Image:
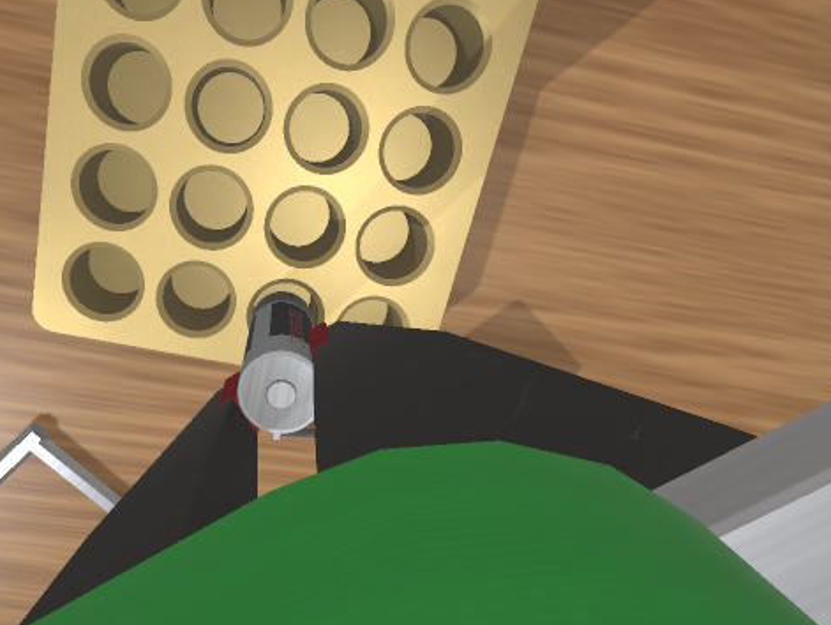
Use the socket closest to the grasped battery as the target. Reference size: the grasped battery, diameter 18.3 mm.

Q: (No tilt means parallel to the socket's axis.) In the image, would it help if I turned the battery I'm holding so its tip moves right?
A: No

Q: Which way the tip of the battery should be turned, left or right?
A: It should be turned to the left.

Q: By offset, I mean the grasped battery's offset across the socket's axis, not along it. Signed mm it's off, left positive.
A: 1 mm

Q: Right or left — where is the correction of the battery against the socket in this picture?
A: Right

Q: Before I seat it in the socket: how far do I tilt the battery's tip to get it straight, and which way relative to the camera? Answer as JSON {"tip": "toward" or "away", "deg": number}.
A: {"tip": "toward", "deg": 4}
